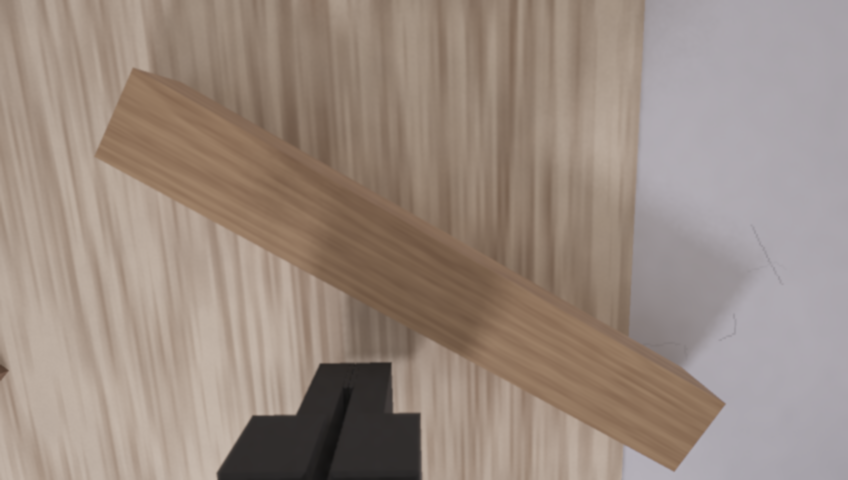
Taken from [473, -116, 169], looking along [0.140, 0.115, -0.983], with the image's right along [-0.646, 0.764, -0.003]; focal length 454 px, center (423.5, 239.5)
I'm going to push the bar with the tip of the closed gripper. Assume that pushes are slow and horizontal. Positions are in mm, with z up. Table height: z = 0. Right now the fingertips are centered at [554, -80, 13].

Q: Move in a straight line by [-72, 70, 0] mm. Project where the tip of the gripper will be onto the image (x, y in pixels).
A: [628, 366]

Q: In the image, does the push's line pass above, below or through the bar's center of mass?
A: Below it

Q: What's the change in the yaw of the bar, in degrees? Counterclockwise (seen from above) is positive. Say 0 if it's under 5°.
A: 15

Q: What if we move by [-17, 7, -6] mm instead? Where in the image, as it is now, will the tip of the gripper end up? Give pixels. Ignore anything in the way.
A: [401, 360]

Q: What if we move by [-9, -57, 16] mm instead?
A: [229, 286]
